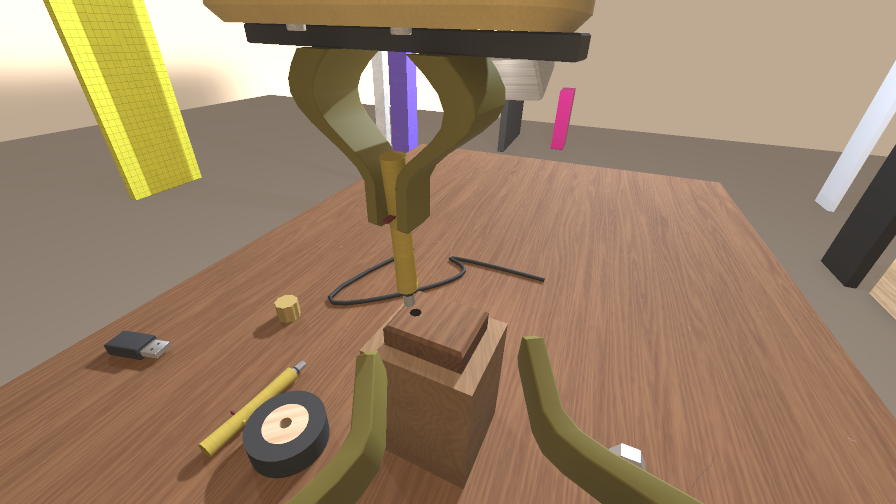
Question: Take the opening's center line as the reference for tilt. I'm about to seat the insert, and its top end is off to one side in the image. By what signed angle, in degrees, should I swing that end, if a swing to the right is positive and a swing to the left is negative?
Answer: 3°

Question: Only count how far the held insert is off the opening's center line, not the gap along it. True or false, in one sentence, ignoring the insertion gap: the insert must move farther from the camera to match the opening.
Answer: True, it must move farther from the camera.

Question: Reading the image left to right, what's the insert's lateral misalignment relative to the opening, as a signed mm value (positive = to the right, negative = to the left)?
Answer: -3 mm

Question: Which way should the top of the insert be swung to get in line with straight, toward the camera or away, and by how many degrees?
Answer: Away from the camera, 3°
